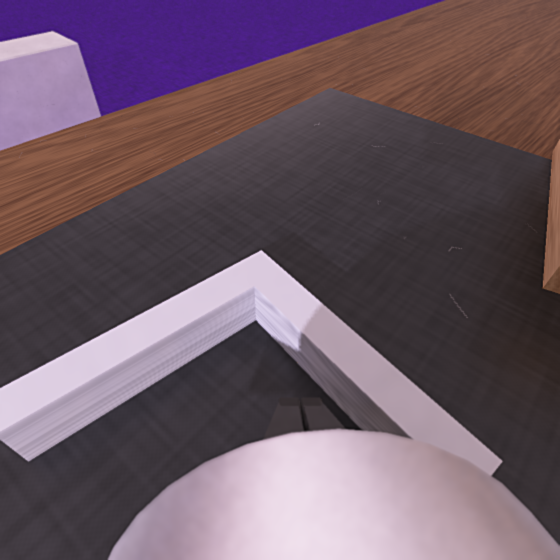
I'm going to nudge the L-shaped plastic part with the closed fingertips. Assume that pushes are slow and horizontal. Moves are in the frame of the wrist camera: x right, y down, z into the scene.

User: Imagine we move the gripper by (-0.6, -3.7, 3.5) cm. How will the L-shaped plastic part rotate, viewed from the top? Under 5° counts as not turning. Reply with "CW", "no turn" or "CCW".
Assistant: CCW
